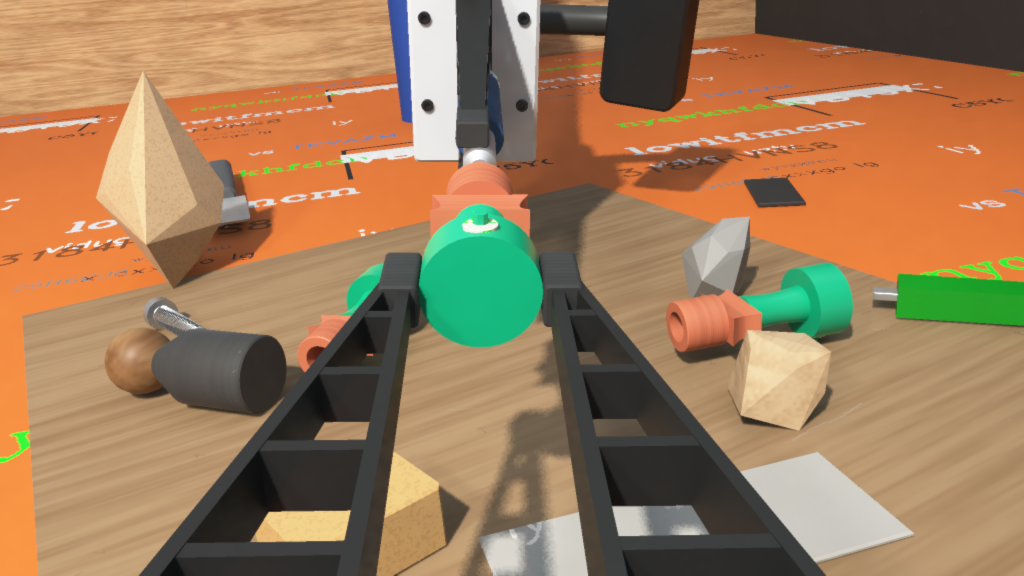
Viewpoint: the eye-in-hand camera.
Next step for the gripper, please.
It's lined up and straight, so guide it straight on.
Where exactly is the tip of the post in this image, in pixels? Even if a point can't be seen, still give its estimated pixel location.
(479, 168)
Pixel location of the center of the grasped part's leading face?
(479, 193)
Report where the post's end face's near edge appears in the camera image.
(479, 159)
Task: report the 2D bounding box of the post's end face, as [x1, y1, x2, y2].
[470, 159, 489, 177]
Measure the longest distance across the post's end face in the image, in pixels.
20
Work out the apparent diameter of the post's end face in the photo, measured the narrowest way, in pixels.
19
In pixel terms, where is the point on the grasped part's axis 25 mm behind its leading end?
(480, 231)
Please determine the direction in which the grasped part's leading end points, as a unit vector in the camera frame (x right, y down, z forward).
[-0.04, -0.44, 0.90]
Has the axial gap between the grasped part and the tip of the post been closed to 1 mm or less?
No
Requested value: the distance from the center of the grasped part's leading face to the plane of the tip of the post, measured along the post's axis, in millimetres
21
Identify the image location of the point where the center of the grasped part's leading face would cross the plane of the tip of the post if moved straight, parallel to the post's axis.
(479, 168)
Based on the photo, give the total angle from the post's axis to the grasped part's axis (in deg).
0
